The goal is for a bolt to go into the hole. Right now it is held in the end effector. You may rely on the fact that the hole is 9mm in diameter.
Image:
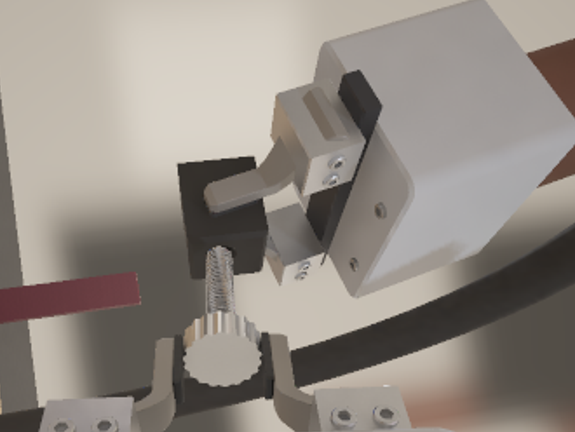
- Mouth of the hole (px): (220, 255)
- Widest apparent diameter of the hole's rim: 28 px
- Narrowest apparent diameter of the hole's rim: 14 px
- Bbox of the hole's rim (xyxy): [206, 247, 234, 262]
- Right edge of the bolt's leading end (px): (231, 255)
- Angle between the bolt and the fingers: 0°
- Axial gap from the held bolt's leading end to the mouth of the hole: 6.3 mm
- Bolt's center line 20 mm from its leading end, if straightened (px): (228, 319)
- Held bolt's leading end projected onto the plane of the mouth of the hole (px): (215, 238)
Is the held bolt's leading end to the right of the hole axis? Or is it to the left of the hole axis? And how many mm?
0.7 mm left
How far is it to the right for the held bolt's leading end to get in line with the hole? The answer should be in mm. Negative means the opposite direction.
0.7
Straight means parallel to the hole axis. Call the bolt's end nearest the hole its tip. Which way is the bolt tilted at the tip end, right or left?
Right
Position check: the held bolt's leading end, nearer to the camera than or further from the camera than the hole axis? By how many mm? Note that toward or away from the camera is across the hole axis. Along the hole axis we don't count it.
10.5 mm nearer
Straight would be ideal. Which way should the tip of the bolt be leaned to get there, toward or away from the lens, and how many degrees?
Toward the lens, 26°
